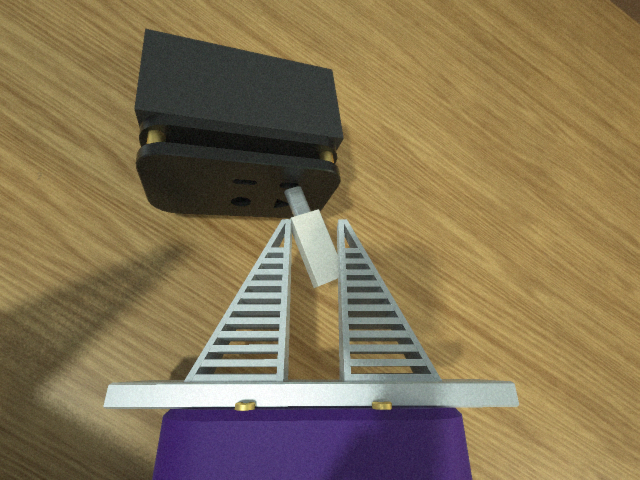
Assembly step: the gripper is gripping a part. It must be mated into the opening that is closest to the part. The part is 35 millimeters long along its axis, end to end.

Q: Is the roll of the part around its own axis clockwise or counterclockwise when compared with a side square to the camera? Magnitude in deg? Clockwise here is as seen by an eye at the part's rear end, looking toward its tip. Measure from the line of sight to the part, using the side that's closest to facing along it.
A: Clockwise, 22°
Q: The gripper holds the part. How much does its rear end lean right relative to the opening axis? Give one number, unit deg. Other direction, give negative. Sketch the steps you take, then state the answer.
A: Tip at (292, 189)
30 mm back along its center line: (324, 267)
If it were straight, that would be at (299, 270)
The difference has a component of 25.5 px right
At about 2.99 px/mm, that's 25.5 / 2.99 = 8.5 mm
Its rear end leans asin(8.5 / 30) = 16° that way, so its tip points left
Answer: 16
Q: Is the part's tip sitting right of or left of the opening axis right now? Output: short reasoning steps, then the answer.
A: Tip at (292, 189), opening at (289, 185)
Gap along the axis ≈ 2.3 mm
Pushed straight in, it lands at (292, 183)
Its miss has a component of 3.1 px right
Scale that way ≈ 2.77 px/mm
Offset = 3.1 / 2.77 = 1.1 mm
Answer: Right
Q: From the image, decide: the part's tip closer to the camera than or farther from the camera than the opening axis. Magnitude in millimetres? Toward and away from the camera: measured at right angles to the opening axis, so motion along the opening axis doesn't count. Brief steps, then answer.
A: Tip at (292, 189), opening at (289, 185)
Gap along the axis ≈ 2.3 mm
Pushed straight in, it lands at (292, 183)
Its miss has a component of 1.5 px closer to the camera
Scale that way ≈ 1.46 px/mm
Offset = 1.5 / 1.46 = 1.0 mm
Answer: Closer, 1.0 mm
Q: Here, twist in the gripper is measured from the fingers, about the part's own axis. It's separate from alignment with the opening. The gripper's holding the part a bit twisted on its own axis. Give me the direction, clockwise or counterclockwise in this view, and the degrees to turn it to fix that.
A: Counterclockwise, 18°
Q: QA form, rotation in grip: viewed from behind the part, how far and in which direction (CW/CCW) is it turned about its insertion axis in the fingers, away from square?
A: 18° CW
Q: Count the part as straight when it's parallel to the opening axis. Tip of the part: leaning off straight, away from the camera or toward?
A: Toward
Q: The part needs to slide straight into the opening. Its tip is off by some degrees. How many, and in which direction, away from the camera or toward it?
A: 11 degrees, toward the camera.
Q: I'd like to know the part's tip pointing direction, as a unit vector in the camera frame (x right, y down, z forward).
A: [-0.37, -0.92, 0.14]
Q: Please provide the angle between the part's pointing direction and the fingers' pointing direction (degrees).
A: 26°
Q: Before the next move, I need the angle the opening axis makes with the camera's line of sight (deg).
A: 59°
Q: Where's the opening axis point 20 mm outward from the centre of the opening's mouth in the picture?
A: (293, 236)
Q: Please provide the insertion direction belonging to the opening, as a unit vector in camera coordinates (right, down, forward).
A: [-0.11, -0.93, 0.35]
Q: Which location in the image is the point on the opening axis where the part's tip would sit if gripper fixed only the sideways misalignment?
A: (289, 191)
